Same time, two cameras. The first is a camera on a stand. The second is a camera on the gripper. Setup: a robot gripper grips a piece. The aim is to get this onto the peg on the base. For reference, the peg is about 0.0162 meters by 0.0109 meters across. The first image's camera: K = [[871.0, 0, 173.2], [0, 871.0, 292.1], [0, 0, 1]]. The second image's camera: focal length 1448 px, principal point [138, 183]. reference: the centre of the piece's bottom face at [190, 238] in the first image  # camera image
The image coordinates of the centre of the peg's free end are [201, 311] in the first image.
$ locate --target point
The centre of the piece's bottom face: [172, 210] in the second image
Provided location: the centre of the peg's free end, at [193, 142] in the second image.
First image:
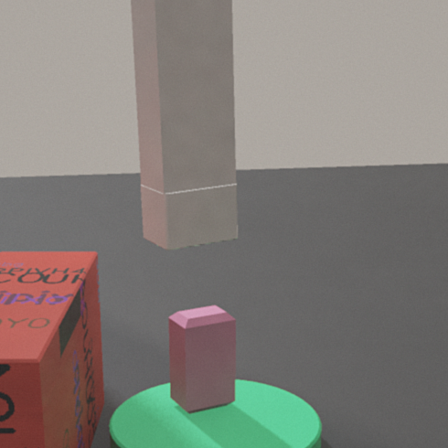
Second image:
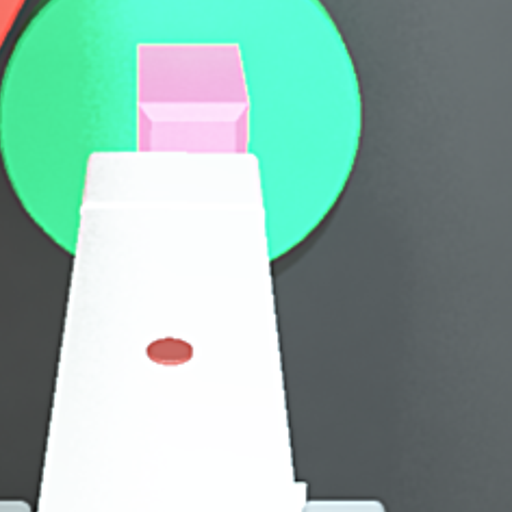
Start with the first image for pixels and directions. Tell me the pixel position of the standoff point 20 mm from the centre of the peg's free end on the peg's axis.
[201, 244]

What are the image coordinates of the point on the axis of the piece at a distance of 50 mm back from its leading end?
[183, 52]

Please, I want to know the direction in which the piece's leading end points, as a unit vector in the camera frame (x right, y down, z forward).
[0.04, 0.95, 0.31]

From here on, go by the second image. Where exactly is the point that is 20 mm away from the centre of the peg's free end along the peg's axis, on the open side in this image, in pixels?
[198, 202]

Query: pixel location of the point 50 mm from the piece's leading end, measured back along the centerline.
[169, 427]

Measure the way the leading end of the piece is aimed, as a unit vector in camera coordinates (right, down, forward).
[0.03, -0.42, 0.91]

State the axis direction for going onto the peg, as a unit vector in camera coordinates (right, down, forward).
[0.00, -0.42, 0.91]

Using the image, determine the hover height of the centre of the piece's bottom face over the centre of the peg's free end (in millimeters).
22.3 mm

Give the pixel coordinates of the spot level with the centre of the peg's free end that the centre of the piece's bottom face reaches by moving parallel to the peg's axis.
[169, 143]

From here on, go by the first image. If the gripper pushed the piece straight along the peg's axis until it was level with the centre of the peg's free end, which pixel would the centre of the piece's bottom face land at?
[191, 313]

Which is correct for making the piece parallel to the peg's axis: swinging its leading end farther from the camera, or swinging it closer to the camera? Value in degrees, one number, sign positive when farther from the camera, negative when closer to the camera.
-1

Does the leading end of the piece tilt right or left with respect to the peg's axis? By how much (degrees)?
right, 1°

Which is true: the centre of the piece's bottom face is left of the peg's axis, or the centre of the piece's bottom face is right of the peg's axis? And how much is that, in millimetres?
left, 3.1 mm

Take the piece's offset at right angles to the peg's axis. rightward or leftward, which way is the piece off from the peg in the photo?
leftward

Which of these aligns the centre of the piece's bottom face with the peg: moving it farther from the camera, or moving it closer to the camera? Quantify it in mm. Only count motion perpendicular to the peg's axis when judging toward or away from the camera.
farther, 1.7 mm

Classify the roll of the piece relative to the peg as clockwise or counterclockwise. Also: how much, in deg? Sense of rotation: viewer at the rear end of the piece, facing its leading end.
0°

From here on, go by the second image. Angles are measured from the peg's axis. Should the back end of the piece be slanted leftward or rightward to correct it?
It should be slanted rightward.
